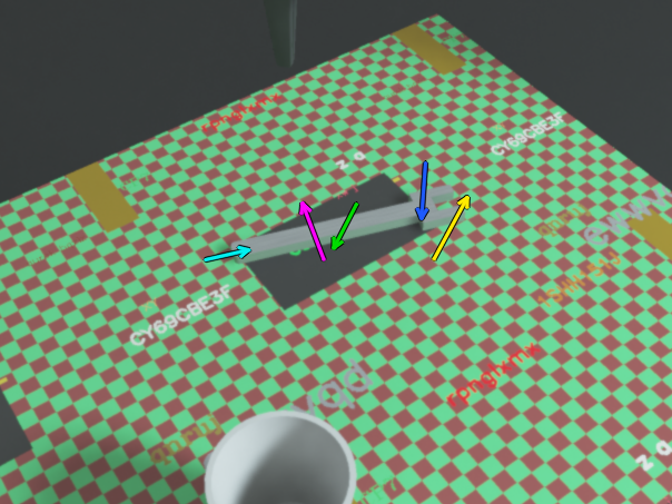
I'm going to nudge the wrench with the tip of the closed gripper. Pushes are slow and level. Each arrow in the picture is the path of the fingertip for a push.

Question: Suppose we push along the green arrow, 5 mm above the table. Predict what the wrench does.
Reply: It slides, and turns counterclockwise by about 10° (seen from above).

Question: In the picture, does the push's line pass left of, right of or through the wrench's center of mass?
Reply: Left of it

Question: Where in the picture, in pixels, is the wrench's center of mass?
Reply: [358, 225]

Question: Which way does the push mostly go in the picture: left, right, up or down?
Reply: down

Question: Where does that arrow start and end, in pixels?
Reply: From [356, 204] to [333, 247]
